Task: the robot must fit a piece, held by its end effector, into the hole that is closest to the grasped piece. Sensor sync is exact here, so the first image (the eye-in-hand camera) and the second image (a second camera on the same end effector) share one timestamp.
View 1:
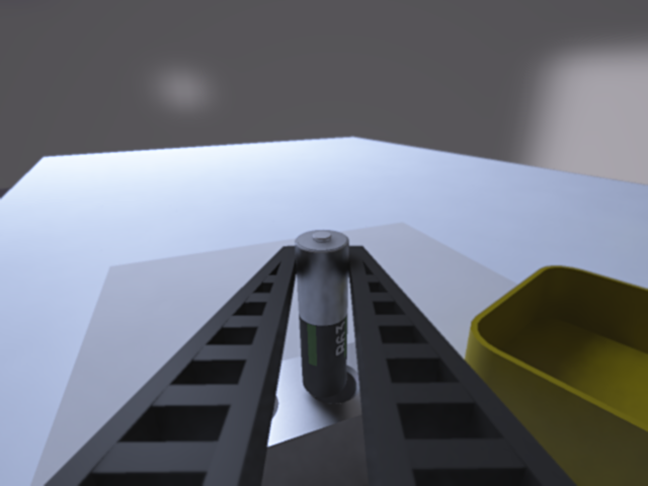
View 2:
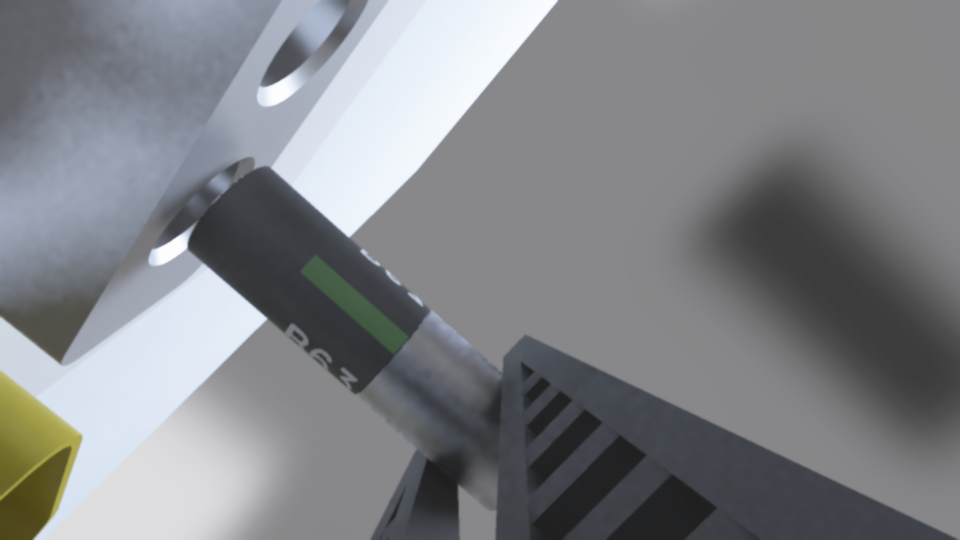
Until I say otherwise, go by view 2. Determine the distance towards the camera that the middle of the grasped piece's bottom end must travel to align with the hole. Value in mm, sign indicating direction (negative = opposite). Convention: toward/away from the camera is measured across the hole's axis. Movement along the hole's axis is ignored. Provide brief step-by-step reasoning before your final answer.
View 2: leading end at [228, 206], hole at [204, 211]
View 1: leading end at [324, 380], hole at [333, 381]
Let g be the gap along the axis, d the offset away from view 2's camera, and s the offset downward in view 2
s ≈ -2.4 mm
In view 2 it looks 1.6 mm out along the axis: 0.98 g + 0.21 d = 1.6
In view 1 it looks 0.5 mm out along the axis: 0.72 g + 0.66 d - 0.2 s = 0.5
Solving: g = 2.1 mm, d = -2.3 mm
Final answer: -2.3

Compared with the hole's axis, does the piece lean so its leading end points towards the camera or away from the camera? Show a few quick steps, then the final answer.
If it were straight, the piece would be seen about 79° from end-on
It's seen about 76° from end-on
Its rear end leans 79 - 76 = 3° towards the camera, so its leading end points away from the camera
Final answer: Away
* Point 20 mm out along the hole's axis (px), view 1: [333, 331]
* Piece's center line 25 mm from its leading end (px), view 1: [323, 317]
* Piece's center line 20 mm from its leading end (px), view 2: [349, 313]
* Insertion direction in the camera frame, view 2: [-0.74, -0.66, -0.11]
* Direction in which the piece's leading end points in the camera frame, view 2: [-0.74, -0.67, -0.07]
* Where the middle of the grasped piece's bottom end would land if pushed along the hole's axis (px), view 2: [214, 194]
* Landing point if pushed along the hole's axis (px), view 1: [324, 385]

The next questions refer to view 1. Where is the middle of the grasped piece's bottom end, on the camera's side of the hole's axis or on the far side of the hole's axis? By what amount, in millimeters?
1.6 mm to the camera's side

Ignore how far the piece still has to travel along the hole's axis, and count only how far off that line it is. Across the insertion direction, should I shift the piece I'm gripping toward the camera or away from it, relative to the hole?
I should shift it away from the camera.

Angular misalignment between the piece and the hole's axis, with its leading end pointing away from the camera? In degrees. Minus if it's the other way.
3

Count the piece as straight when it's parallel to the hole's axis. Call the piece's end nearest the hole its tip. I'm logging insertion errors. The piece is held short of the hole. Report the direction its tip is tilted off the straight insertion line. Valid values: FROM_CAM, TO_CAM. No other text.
FROM_CAM
